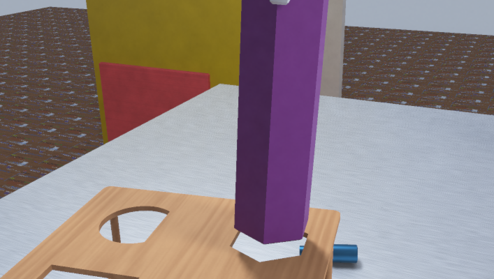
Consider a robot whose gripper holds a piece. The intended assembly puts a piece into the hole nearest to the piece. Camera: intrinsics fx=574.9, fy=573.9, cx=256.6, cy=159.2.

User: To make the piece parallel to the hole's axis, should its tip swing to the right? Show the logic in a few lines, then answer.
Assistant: Tip at [271, 225]
50 mm back along its center line: [277, 134]
If it were straight, that would be at [271, 133]
The difference has a component of 5.9 px to the right
At about 2.11 px/mm, that's 5.9 / 2.11 = 2.8 mm
Its back end leans asin(2.8 / 50) = 3° that way, so its tip points to the left
Final answer: yes

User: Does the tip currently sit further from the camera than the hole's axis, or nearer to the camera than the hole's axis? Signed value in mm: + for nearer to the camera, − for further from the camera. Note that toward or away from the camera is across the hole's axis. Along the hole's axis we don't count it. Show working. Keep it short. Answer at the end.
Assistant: Tip at [271, 225], hole at [269, 239]
Gap along the axis ≈ 9.5 mm
Pushed straight in, it lands at [271, 241]
Its miss has a component of 2.0 px nearer to the camera
Scale that way ≈ 1.01 px/mm
Offset = 2.0 / 1.01 = 2.0 mm
Final answer: 2.0

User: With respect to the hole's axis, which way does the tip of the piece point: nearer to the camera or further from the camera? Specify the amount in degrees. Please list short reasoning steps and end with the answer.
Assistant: If it were straight, the piece would be seen about 60° from end-on
It's seen about 59° from end-on
Its back end leans 60 - 59 = 1° nearer to the camera, so its tip points further from the camera
Final answer: further, 1°
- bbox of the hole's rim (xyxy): [231, 221, 307, 261]
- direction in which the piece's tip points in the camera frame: [-0.04, 0.91, 0.41]
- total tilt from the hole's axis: 3°
